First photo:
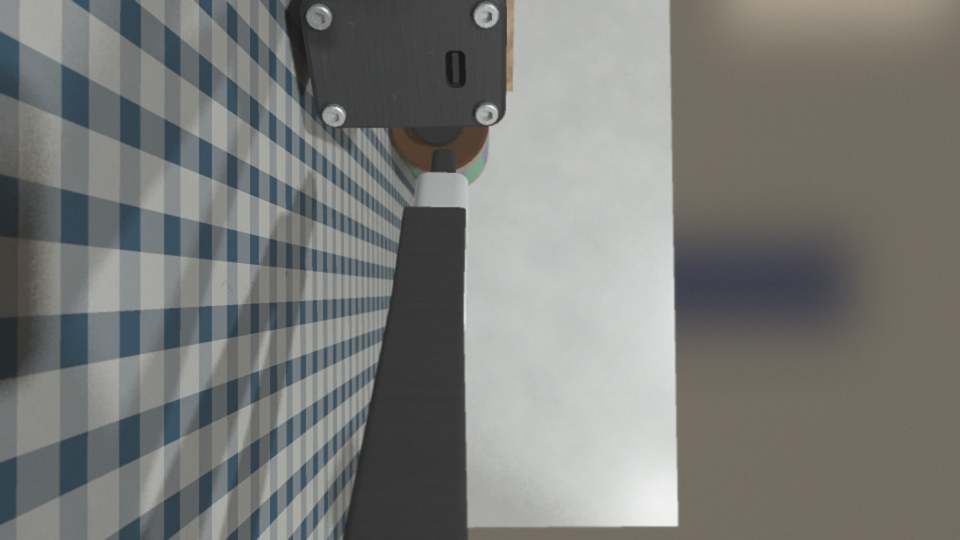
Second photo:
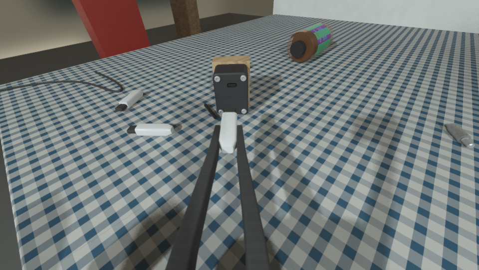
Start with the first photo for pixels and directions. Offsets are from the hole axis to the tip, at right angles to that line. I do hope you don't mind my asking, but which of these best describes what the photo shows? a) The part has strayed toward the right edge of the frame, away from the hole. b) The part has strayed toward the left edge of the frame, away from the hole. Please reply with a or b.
b
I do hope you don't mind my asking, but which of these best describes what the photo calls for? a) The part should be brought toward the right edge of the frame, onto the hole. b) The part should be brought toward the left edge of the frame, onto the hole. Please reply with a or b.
a
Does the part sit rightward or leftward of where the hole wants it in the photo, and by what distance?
Leftward, 1.4 mm
